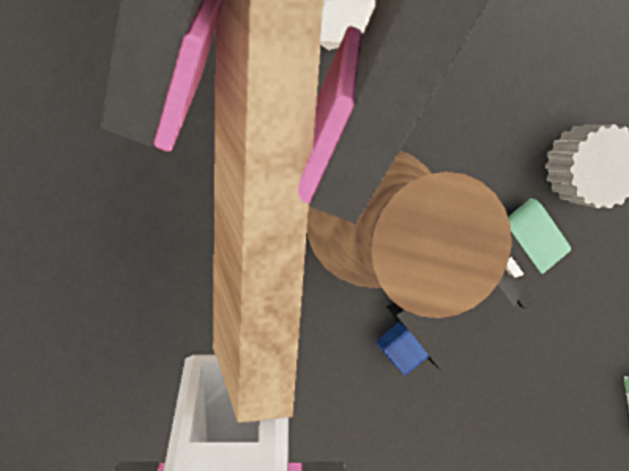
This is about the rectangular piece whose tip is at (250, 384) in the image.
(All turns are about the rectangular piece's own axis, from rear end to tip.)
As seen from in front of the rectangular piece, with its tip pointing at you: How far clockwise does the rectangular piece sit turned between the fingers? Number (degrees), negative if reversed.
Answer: 17
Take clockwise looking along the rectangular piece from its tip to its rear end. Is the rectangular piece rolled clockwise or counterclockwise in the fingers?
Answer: clockwise
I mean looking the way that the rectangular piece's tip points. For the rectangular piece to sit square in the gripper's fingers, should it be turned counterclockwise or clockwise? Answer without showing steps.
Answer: clockwise
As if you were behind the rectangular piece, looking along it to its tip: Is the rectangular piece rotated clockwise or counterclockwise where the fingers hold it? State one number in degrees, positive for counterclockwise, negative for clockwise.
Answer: 17
